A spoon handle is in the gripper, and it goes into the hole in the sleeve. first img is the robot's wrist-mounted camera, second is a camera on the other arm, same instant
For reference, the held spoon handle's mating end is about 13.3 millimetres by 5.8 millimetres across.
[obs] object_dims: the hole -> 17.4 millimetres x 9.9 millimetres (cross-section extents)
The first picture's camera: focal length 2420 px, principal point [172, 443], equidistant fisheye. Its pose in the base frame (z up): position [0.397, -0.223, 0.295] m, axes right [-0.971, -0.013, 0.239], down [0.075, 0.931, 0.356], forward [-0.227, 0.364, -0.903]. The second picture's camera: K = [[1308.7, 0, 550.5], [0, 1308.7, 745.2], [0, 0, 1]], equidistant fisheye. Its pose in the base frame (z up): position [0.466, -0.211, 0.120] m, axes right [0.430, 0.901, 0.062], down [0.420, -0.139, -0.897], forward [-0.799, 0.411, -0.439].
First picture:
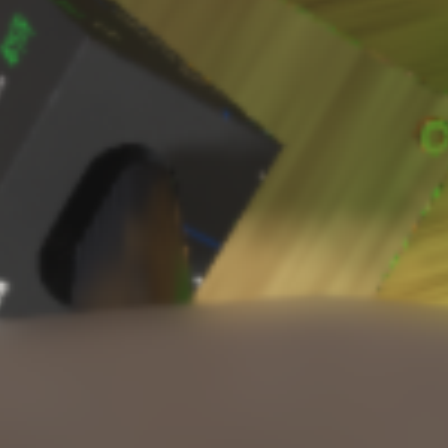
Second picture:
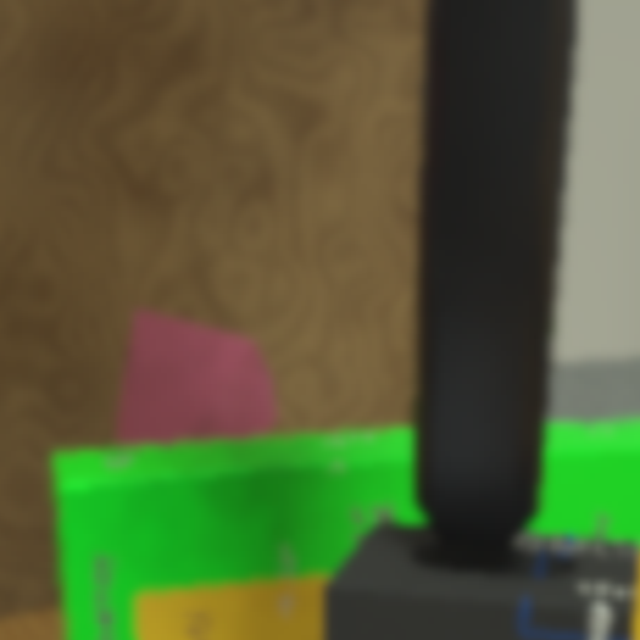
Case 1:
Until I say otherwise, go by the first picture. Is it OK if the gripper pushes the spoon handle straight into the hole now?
No. Swing the spoon handle's back end 12 degrees right and 6 degrees down in the image, pivoting on its leading end. Move the spoon handle 1.5 mm down in the image. Then push it straight in.
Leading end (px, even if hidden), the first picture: [126, 217]
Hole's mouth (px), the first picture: [108, 227]
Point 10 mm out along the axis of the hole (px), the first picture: [131, 257]
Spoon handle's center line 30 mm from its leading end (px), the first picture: [127, 283]
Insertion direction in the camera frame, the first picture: [-0.24, -0.36, 0.90]
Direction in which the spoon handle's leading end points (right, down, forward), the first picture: [-0.02, -0.27, 0.96]
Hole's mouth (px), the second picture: [493, 559]
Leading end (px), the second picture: [475, 538]
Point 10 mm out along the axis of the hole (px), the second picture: [497, 465]
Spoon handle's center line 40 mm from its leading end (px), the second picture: [493, 156]
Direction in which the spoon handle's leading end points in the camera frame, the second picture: [-0.07, 0.77, 0.64]
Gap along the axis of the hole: 2.1 mm
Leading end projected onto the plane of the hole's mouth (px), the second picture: [474, 557]
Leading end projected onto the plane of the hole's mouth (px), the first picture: [121, 211]
